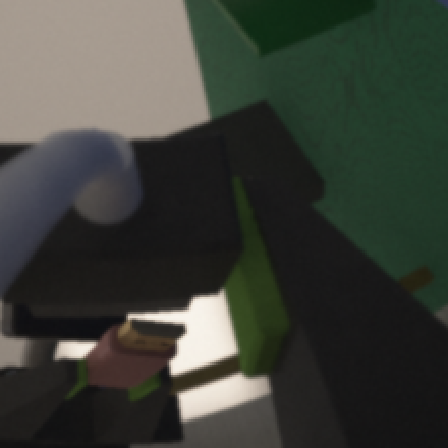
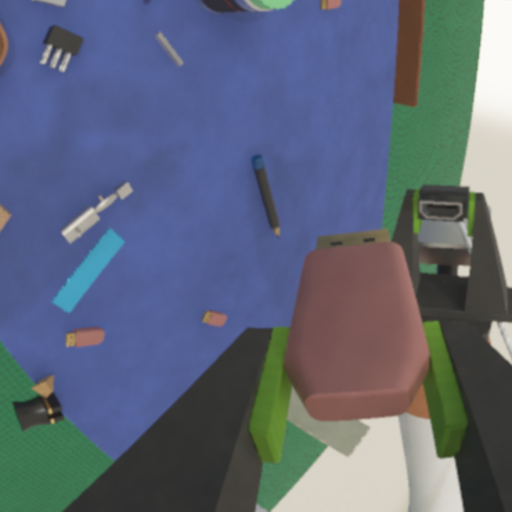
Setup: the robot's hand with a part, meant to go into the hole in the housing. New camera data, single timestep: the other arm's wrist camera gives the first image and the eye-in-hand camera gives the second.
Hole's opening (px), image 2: (440, 210)
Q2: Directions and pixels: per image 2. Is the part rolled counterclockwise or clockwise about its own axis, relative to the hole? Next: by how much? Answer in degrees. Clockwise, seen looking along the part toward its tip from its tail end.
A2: Counterclockwise, 5 degrees
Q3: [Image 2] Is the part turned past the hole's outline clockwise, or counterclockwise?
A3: counterclockwise
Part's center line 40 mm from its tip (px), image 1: (104, 377)
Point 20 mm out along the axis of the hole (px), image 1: (111, 322)
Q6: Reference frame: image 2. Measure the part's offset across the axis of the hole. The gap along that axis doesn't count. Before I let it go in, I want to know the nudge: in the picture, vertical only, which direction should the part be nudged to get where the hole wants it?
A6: Down
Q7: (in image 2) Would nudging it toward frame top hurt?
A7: Yes
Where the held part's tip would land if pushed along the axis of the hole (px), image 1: (196, 210)
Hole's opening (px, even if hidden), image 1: (110, 284)
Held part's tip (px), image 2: (353, 241)
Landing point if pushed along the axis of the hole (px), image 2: (412, 185)
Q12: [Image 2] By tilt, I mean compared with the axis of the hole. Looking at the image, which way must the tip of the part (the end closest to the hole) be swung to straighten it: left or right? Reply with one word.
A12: right
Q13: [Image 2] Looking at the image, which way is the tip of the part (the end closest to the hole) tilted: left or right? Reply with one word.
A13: left
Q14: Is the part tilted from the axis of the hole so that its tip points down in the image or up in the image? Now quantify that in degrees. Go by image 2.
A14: Up, 8 degrees
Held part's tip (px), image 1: (159, 328)
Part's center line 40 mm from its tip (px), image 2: (357, 405)
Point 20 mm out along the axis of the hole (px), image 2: (434, 225)
